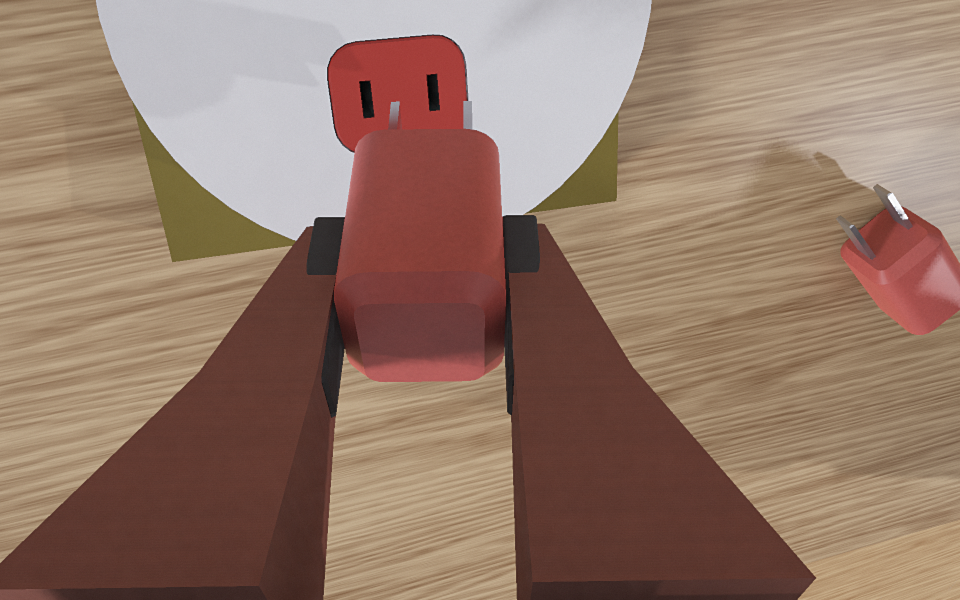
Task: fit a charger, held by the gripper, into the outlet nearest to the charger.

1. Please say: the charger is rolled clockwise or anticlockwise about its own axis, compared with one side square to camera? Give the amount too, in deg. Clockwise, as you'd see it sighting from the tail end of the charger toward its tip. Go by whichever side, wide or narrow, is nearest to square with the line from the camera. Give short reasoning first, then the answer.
Across its tip, its midline runs from [392, 115] to [472, 114]
Square to the camera, that would run from [392, 112] to [472, 117]
So it's rolled about 5° anticlockwise
Answer: Anticlockwise, 5°
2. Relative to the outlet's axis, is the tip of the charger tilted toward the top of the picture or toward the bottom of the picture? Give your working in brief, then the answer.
Tip at [432, 115]
50 mm back along its center line: [422, 336]
If it were straight, that would be at [507, 197]
The difference has a component of 148.7 px toward the bottom of the picture
At about 7.18 px/mm, that's 148.7 / 7.18 = 20.7 mm
Its tail end leans asin(20.7 / 50) = 24° that way, so its tip points toward the top of the picture
Answer: Up
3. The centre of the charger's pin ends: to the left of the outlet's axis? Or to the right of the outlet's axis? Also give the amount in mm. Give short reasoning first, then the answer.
Tip at [432, 115], outlet at [400, 96]
Gap along the axis ≈ 11.1 mm
Pushed straight in, it lands at [421, 103]
Its miss has a component of 21.3 px to the right
Scale that way ≈ 5.21 px/mm
Offset = 21.3 / 5.21 = 4.1 mm
Answer: Right, 4.1 mm
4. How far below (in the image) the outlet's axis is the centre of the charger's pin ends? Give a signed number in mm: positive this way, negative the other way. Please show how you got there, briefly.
Tip at [432, 115], outlet at [400, 96]
Gap along the axis ≈ 11.1 mm
Pushed straight in, it lands at [421, 103]
Its miss has a component of 8.4 px toward the bottom of the picture
Scale that way ≈ 5.33 px/mm
Offset = 8.4 / 5.33 = 1.6 mm
Answer: 1.6
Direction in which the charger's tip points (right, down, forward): [-0.01, -0.75, 0.66]
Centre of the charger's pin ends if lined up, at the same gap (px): [409, 107]
